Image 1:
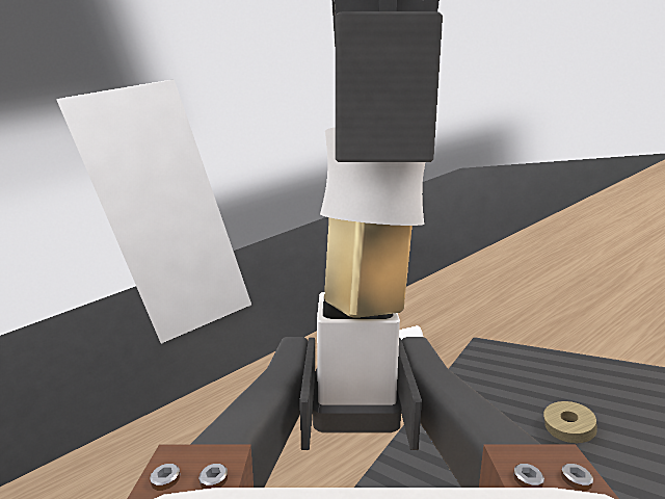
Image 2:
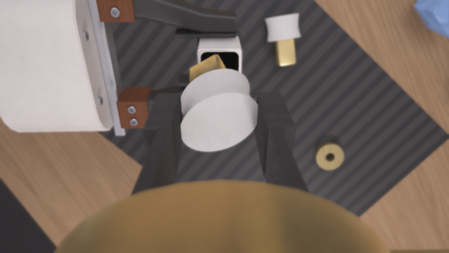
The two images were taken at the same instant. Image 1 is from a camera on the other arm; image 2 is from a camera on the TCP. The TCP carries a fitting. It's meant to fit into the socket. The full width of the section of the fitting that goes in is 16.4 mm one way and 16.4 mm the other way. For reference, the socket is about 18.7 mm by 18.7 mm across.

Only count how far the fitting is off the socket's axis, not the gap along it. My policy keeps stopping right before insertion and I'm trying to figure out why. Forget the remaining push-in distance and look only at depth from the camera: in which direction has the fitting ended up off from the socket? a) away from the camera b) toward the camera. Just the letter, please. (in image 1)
b
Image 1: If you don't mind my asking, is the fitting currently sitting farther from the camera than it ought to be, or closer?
closer
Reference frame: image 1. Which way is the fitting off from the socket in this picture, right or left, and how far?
Right, 2 mm
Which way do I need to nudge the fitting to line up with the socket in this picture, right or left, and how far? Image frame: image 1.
Left, 2 mm
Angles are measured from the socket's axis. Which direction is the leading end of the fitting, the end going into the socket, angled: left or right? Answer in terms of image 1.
left
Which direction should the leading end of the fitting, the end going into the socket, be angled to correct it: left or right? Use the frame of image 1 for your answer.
right
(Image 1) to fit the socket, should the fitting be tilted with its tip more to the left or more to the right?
right
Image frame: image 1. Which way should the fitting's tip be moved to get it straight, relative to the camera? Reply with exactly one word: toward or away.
away
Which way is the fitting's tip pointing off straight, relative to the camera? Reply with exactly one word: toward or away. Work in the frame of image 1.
toward
